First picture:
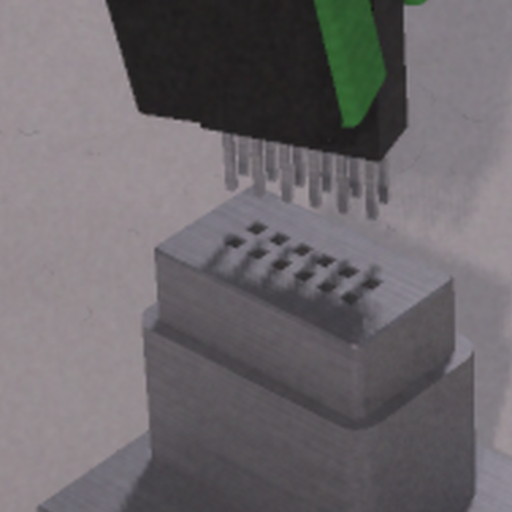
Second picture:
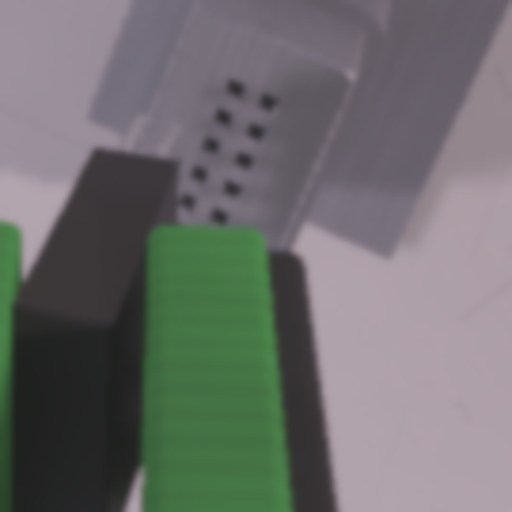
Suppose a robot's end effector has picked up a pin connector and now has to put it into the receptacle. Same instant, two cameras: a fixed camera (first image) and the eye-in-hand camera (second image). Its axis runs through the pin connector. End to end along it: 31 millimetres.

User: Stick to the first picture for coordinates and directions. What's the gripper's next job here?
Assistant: Roll the pin connector 18° clockwise, as seen from its tail end. Move the pin connector 1.0 mm left and 5.4 mm closer to the camera. Then push it straight in.

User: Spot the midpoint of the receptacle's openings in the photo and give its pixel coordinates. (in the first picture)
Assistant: (302, 261)

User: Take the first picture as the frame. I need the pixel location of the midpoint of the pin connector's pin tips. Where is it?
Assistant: (308, 194)

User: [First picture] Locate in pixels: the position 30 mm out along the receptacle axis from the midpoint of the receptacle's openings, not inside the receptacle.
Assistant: (292, 31)

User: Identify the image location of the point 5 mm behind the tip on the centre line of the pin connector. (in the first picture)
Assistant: (306, 157)

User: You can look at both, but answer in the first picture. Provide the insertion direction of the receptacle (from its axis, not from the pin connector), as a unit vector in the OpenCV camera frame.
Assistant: [0.01, 0.88, 0.47]

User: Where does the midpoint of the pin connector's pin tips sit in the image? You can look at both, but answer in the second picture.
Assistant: (156, 203)

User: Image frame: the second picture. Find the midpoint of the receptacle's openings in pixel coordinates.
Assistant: (220, 168)

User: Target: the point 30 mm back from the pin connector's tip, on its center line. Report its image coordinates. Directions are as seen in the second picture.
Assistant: (63, 429)

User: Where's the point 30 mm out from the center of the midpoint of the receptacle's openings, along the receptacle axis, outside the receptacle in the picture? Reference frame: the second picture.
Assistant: (149, 373)

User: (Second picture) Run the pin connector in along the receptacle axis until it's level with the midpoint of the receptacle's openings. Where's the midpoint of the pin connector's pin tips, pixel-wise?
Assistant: (169, 173)

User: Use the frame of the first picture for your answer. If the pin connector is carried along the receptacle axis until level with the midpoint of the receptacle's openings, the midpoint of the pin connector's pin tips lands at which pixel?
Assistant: (310, 234)

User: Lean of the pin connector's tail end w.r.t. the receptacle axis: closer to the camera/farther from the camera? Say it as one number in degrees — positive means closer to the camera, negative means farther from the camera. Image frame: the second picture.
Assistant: -1
